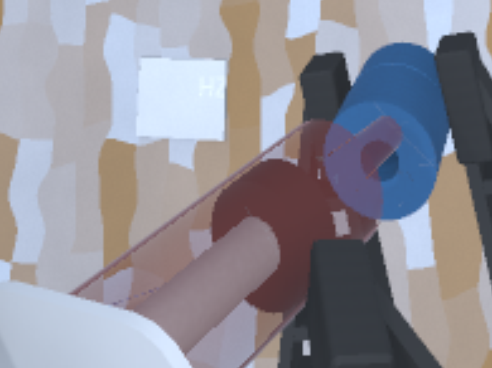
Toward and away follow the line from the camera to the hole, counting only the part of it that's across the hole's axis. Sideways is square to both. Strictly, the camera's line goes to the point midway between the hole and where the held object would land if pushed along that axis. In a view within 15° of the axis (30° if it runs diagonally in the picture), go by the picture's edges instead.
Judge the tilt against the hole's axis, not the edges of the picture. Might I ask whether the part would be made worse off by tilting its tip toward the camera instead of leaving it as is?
Yes

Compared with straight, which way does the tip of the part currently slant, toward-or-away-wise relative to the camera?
Toward the camera

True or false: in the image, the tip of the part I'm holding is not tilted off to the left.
True

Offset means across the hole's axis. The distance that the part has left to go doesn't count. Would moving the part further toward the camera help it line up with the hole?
No

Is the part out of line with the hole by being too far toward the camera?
Yes

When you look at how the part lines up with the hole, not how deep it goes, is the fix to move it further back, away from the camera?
Yes
